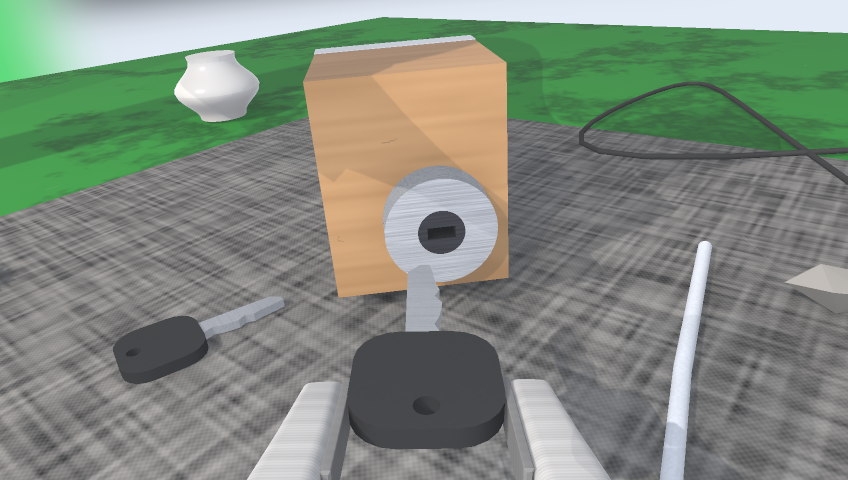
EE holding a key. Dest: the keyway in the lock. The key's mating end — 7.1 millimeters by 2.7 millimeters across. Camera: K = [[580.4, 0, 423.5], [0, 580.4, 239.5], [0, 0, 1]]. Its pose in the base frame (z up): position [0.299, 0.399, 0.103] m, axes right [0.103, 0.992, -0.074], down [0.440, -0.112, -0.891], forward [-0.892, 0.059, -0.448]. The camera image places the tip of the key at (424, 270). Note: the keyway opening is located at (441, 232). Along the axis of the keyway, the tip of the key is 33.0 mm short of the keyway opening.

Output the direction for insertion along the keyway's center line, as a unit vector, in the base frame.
[-1.00, 0.00, 0.00]

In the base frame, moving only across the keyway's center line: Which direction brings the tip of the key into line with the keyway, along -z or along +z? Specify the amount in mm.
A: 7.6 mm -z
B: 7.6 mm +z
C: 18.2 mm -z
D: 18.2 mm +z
A

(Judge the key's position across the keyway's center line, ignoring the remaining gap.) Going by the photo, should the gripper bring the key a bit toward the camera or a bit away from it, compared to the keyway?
A bit away from the camera, 8.7 mm.

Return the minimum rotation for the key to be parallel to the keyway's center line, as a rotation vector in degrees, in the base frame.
[0, 1, 6]

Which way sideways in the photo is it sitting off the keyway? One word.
left

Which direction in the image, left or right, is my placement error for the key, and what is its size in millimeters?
Left, 6.3 mm

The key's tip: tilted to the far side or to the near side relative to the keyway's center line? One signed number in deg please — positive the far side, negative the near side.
2

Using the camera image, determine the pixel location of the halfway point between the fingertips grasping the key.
(426, 394)

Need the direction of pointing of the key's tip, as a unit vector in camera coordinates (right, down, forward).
[-0.01, -0.43, 0.90]

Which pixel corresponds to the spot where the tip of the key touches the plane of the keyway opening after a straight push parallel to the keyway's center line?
(411, 210)

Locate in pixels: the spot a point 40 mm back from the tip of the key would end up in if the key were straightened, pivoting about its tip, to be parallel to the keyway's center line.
(451, 397)
